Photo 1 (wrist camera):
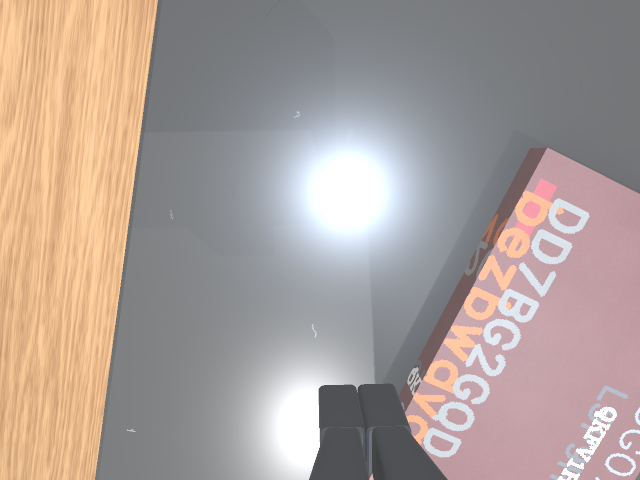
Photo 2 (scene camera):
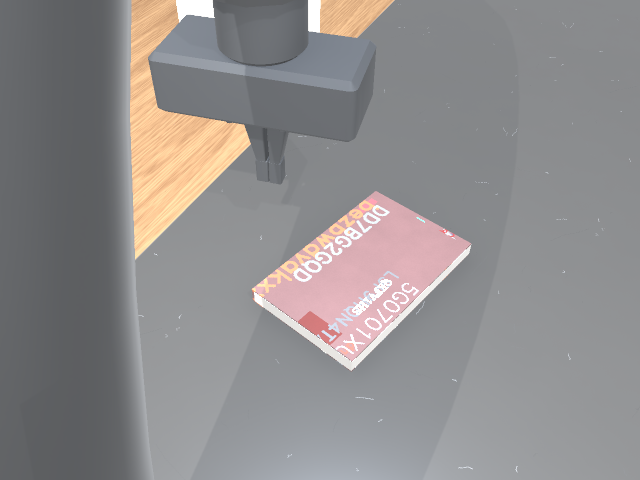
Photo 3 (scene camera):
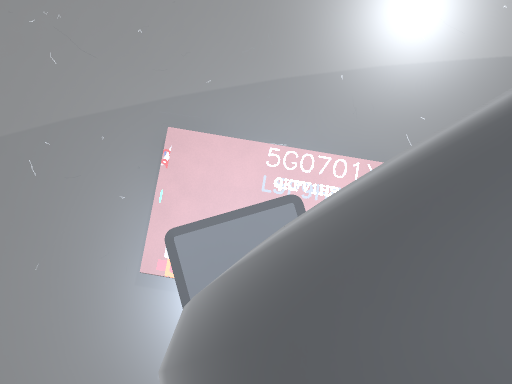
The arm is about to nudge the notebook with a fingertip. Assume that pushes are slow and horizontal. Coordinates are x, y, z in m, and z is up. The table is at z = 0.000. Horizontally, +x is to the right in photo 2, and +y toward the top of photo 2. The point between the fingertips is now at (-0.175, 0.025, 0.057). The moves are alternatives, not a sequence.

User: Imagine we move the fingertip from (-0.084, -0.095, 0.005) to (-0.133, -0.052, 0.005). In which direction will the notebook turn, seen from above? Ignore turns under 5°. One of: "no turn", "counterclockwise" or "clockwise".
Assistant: clockwise

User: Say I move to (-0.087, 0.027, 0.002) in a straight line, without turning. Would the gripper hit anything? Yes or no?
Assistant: Yes

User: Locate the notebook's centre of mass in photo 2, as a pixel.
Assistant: (364, 271)

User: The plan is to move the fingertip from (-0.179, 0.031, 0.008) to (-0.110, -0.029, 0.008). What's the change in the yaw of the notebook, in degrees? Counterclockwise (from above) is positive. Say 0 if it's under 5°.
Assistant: 23

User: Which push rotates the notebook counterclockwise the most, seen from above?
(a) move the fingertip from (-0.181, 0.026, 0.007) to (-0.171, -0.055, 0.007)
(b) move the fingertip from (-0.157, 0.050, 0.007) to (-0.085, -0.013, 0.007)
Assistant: (a)

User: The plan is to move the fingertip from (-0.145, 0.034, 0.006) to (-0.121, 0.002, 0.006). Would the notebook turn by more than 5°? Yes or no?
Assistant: No

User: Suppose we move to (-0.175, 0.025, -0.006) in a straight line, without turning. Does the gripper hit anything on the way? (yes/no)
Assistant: yes

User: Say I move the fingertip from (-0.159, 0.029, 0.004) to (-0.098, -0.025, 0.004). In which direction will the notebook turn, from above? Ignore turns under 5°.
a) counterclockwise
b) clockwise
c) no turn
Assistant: c

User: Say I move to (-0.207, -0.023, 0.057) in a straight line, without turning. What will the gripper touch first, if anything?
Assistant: Nothing

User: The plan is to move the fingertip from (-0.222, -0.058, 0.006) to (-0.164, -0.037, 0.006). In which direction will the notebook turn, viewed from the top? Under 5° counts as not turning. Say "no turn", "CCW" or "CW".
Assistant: no turn
